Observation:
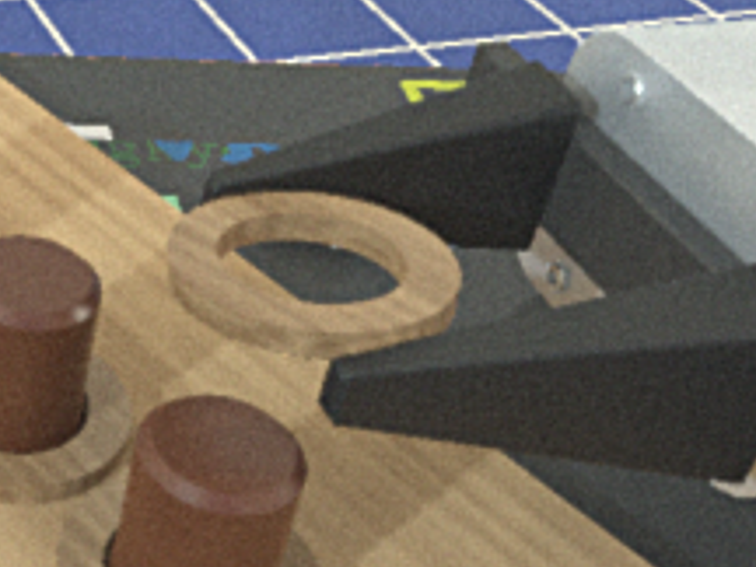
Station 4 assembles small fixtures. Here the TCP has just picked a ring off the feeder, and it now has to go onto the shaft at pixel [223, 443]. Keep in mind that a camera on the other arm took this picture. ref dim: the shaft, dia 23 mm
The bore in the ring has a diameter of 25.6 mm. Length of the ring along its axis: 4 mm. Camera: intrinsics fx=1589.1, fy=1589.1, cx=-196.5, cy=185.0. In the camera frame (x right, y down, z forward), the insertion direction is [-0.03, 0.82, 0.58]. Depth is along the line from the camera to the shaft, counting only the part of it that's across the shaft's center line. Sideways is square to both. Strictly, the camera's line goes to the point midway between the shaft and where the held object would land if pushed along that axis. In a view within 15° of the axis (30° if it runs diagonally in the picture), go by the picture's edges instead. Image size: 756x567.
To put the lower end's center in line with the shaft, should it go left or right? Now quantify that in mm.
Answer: left, 5.3 mm
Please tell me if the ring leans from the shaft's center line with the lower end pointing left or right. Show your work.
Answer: Lower end at [306, 284]
10 mm back along its center line: [315, 221]
If it were straight, that would be at [322, 226]
The difference has a component of 8.4 px left
At about 7.67 px/mm, that's 8.4 / 7.67 = 1.1 mm
Its tail end leans asin(1.1 / 10) = 6° that way, so its lower end points right
=> right
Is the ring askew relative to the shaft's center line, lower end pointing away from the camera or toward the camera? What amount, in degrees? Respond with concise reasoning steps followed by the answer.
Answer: Lower end at [306, 284]
10 mm back along its center line: [315, 221]
If it were straight, that would be at [322, 226]
The difference has a component of 4.3 px away from the camera
At about 4.09 px/mm, that's 4.3 / 4.09 = 1.1 mm
Its tail end leans asin(1.1 / 10) = 6° that way, so its lower end points toward the camera
=> toward, 6°
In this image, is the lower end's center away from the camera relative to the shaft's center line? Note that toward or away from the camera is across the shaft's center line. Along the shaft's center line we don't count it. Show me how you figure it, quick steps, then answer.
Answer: Lower end at [306, 284], shaft at [223, 443]
Gap along the axis ≈ 13.8 mm
Pushed straight on, it lands at [286, 358]
Its miss has a component of 98.7 px away from the camera
Scale that way ≈ 4.61 px/mm
Offset = 98.7 / 4.61 = 21.4 mm
=> yes
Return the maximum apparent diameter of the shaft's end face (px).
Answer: 148 px
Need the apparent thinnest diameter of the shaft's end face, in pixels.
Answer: 95 px
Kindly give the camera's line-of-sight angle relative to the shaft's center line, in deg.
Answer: 48°
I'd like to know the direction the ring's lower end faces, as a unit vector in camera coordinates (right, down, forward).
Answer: [0.03, 0.89, 0.46]
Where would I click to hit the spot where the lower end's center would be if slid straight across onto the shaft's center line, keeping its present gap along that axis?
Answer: [242, 367]
